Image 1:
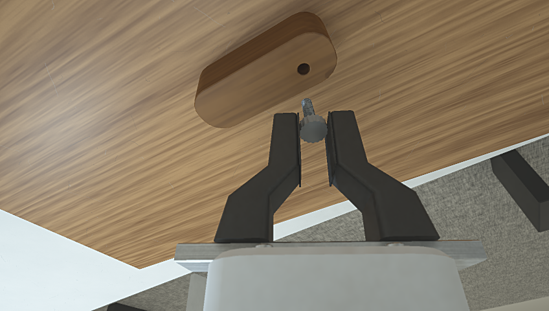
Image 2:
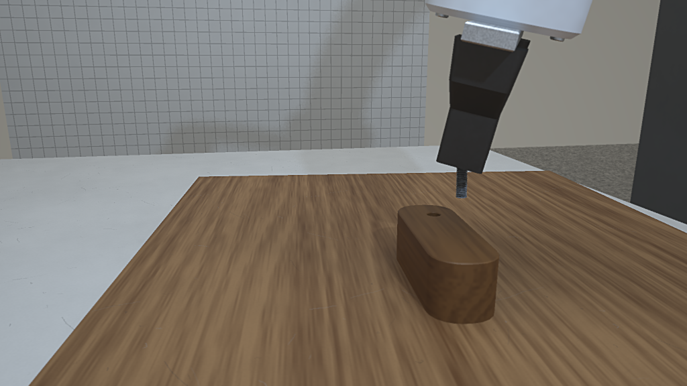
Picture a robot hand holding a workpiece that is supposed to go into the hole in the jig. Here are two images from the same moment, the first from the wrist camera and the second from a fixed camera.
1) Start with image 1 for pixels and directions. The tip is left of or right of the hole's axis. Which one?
left
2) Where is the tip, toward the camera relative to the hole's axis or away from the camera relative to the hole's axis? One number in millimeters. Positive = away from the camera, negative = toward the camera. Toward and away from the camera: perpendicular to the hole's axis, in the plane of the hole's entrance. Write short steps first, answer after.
Image 1: tip at [306, 102], hole at [303, 69]
Image 2: tip at [461, 197], hole at [433, 214]
Let g be the gap along the axis, d the offset away from image 1's camera, and s the offset to the right in image 1
s ≈ -2.4 mm
In image 1 it looks 14.5 mm out along the axis: 0.51 g + 0.86 d + 0.01 s = 14.5
In image 2 it looks 8.2 mm out along the axis: 0.96 g + 0.01 d + 0.29 s = 8.2
Solving: g = 9.1 mm, d = 11.5 mm
=> 11.5
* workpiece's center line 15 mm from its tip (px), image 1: [311, 122]
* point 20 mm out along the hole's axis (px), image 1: [310, 94]
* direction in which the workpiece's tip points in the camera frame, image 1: [-0.06, -0.70, 0.72]
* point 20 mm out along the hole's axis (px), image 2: [435, 171]
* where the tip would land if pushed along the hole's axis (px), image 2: [460, 216]
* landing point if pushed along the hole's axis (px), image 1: [303, 91]
